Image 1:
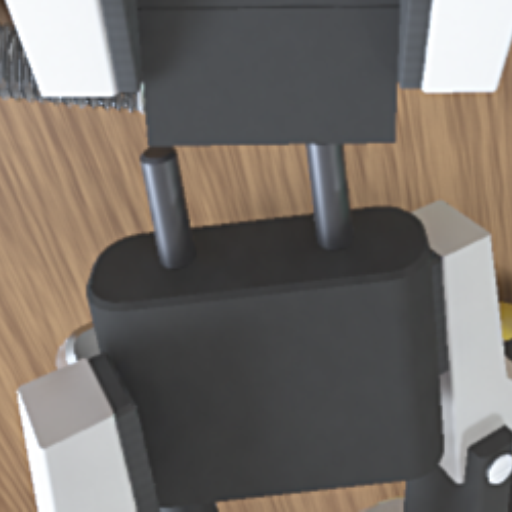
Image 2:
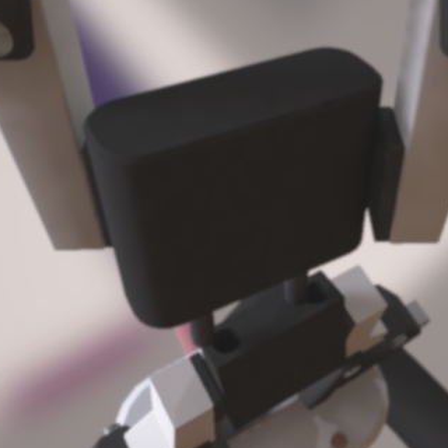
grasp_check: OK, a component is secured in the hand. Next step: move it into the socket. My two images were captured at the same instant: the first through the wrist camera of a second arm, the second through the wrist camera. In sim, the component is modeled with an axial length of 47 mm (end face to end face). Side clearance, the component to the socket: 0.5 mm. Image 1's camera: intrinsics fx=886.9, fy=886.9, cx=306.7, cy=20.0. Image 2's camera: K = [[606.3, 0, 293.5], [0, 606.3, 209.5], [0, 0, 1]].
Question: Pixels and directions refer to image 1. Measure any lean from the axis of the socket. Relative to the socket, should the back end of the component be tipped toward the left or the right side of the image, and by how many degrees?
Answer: Toward the left side, 6 degrees

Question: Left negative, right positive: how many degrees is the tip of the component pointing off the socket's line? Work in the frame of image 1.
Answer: -6°

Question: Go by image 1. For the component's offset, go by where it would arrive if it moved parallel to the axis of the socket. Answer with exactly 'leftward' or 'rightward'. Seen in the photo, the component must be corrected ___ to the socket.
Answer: rightward

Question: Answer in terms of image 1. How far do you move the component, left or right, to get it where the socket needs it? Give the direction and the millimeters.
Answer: 3.7 mm right

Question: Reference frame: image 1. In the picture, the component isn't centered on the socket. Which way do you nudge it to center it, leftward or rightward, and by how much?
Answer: Rightward, 3.7 mm

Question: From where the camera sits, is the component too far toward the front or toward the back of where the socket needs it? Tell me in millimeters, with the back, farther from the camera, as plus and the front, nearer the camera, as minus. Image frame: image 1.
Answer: -0.6 mm
